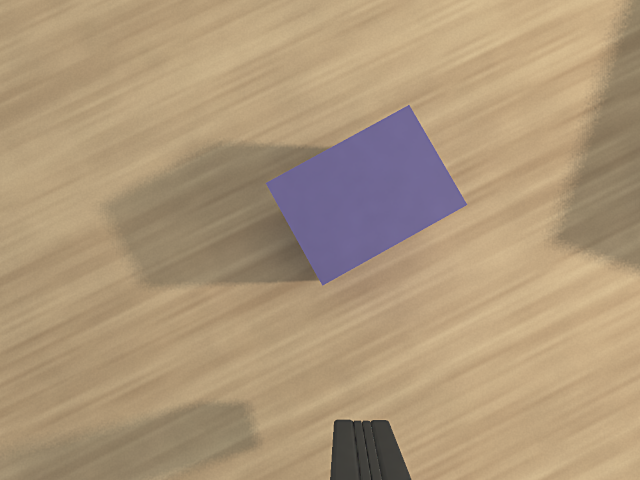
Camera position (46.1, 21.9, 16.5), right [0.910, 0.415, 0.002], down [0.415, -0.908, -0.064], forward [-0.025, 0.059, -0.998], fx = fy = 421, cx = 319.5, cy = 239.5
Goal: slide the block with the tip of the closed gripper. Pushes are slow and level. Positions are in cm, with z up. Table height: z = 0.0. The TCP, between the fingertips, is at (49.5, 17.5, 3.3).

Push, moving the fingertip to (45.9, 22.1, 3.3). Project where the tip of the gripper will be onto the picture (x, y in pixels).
(317, 257)

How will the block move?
It slides, and turns clockwise by about 20° (seen from above).
